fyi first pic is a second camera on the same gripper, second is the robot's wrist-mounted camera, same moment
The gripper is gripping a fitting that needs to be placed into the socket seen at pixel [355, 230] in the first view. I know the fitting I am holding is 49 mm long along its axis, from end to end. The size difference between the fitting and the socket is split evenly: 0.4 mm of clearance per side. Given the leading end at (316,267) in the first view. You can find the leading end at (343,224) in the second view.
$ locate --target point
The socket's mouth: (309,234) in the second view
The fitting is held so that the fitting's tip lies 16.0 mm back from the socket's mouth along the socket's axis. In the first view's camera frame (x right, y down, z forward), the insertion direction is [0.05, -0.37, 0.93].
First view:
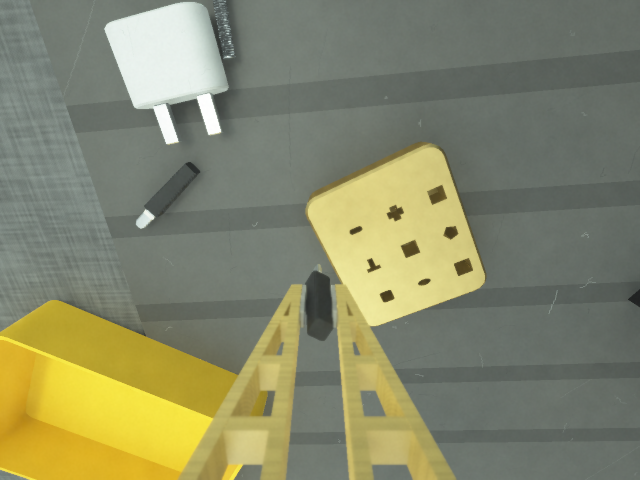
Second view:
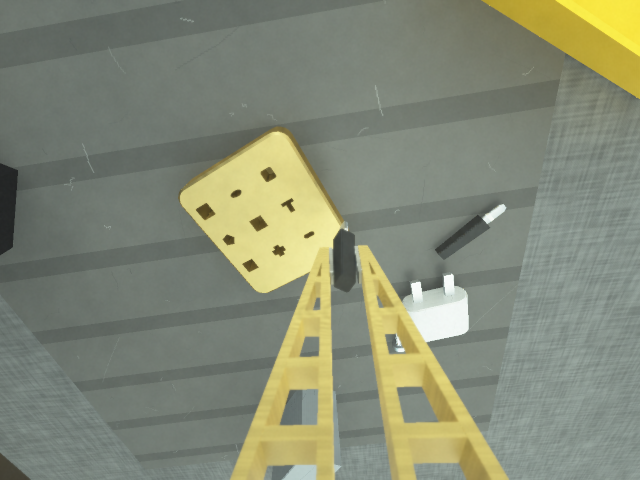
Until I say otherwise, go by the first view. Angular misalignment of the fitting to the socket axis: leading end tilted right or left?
left

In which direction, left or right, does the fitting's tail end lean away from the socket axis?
right

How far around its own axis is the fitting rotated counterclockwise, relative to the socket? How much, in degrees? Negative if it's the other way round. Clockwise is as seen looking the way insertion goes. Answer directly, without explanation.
+33

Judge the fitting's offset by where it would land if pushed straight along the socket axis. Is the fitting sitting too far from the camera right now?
Yes

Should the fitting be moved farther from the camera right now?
No

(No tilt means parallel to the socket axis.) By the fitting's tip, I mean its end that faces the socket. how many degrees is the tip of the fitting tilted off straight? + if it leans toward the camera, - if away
-2°

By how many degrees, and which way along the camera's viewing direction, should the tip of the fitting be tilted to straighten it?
2° toward the camera

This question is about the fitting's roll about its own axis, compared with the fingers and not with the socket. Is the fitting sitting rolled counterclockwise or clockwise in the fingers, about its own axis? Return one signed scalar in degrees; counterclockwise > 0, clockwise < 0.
-31
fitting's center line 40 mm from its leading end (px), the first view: (319,314)
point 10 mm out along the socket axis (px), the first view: (357,237)
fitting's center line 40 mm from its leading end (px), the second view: (344,269)
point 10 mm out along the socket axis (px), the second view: (309,243)
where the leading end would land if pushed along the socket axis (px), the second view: (340,211)
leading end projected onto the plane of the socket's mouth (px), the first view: (318,254)

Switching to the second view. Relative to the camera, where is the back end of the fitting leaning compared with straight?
Away from the camera

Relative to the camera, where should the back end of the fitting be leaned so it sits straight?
Toward the camera

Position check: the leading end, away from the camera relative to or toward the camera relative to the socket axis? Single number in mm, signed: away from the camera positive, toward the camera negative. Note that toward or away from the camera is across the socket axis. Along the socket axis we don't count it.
-12.9

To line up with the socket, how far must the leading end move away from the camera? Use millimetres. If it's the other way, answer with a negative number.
+12.9

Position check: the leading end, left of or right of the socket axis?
right

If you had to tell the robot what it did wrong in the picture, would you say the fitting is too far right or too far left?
I'd say it's too far right.
